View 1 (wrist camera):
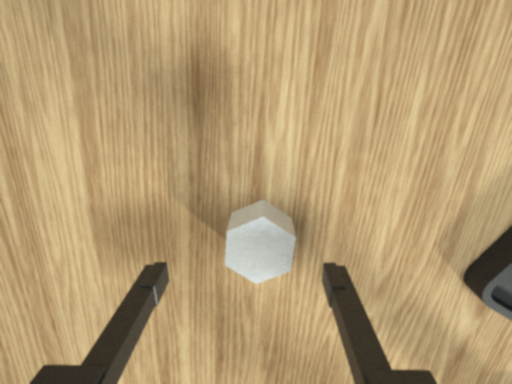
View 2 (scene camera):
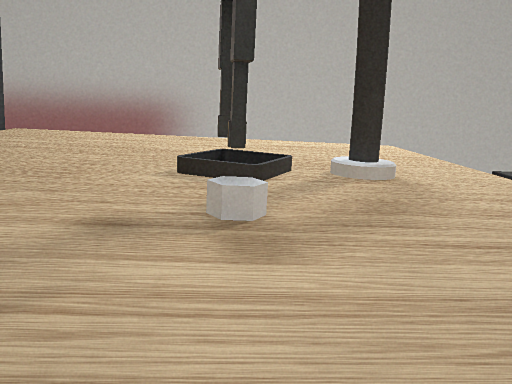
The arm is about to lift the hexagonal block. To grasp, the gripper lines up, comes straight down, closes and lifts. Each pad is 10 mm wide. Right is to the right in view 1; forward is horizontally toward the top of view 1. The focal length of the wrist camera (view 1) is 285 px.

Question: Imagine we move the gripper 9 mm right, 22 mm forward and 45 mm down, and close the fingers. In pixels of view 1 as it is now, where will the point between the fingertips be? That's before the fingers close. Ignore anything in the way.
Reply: [261, 202]

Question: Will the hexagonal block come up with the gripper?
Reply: No.

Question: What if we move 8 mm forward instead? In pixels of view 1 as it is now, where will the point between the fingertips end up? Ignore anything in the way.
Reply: [244, 259]

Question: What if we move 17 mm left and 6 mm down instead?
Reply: [214, 265]

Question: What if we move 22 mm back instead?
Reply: [245, 305]

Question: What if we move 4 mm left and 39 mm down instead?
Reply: [241, 235]
